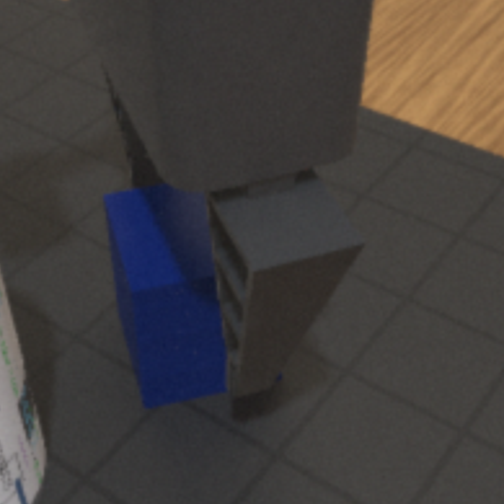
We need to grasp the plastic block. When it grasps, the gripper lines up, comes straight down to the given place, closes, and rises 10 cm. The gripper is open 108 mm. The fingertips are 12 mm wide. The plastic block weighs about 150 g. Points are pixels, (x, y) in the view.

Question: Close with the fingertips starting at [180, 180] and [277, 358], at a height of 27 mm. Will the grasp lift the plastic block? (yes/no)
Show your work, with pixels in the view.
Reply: Way in: clear.
The fingers overlap it by 35 mm from their tips.
Width at the pads: 52 mm
Once gripped, the pads press on it head-on.
Weight: about 150 g
Center of mass: [194, 289], 17 mm horizontally from the middle of where it's gripped
The pads can hold that.
Answer: yes
